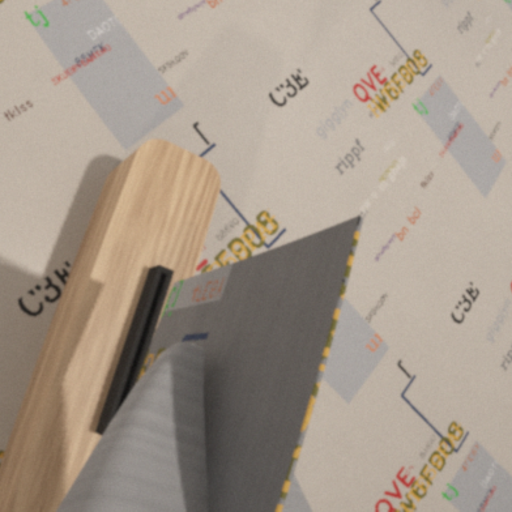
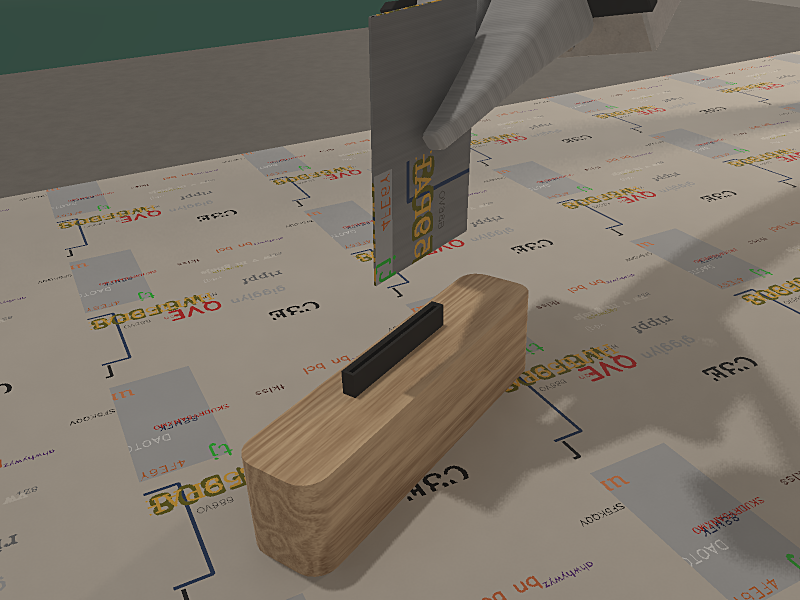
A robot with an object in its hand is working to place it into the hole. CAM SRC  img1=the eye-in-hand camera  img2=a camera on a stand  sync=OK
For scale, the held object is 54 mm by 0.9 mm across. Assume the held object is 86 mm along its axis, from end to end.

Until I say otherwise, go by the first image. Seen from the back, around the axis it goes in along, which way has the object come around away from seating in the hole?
Clockwise
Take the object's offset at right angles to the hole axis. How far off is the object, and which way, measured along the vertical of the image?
6.4 mm toward the bottom
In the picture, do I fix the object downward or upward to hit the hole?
Fix it upward in the picture.
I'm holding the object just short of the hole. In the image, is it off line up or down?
down
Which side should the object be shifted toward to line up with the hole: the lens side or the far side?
the far side
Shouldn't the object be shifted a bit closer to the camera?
No
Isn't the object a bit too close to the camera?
Yes
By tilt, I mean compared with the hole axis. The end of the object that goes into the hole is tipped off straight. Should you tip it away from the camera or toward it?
toward
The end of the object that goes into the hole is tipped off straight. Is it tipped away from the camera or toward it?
away
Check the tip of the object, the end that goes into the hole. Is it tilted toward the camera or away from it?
Away from it
